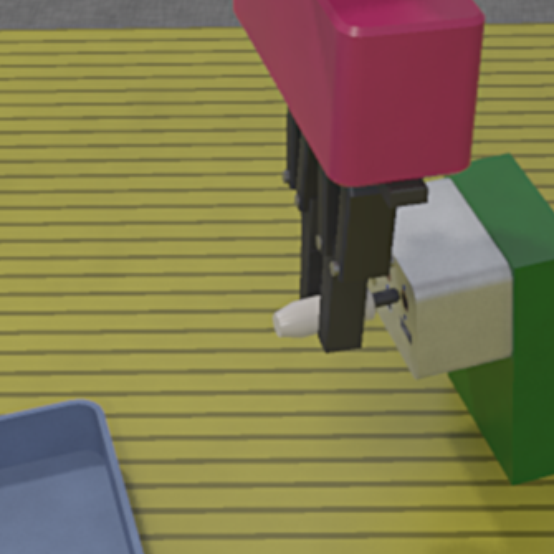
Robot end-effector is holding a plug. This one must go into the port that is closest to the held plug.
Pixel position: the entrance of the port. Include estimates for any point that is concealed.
[404, 300]

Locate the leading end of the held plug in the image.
[397, 294]

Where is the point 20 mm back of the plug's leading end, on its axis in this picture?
[343, 308]

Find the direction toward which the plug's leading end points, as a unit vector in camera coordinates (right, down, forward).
[0.91, -0.21, 0.36]

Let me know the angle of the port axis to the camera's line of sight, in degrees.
76°

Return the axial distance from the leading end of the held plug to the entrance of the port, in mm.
2 mm

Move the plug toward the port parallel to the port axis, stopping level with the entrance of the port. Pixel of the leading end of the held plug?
[403, 293]

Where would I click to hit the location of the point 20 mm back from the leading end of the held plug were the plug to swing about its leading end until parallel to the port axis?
[342, 307]

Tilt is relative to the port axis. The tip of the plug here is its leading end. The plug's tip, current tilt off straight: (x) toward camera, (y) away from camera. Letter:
y

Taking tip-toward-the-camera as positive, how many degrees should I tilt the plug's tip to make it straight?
5 degrees

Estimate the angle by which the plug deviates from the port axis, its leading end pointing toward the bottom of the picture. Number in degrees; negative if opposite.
-1

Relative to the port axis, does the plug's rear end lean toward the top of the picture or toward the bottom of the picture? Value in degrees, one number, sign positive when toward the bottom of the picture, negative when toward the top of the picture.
1
